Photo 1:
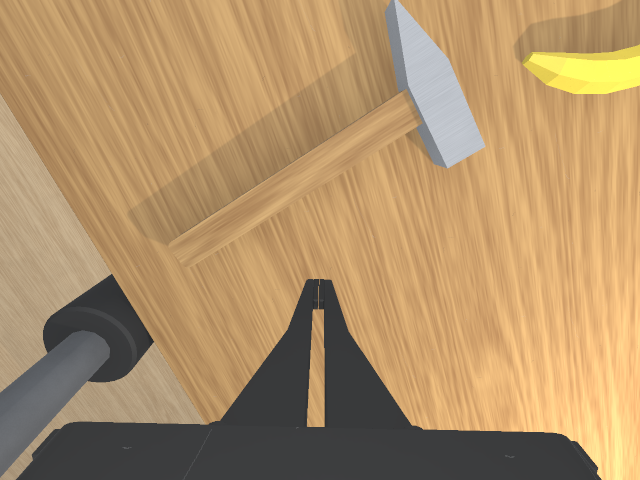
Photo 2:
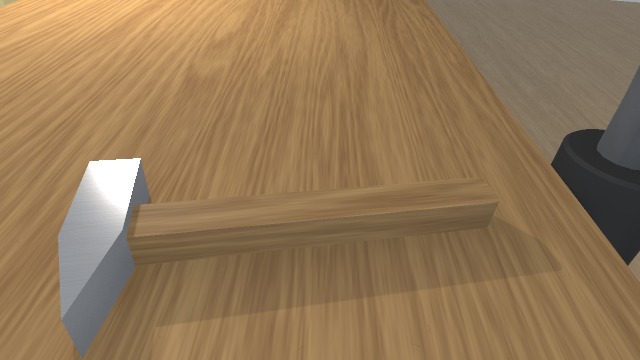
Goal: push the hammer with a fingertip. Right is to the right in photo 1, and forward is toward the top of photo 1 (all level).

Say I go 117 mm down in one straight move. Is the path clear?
Yes
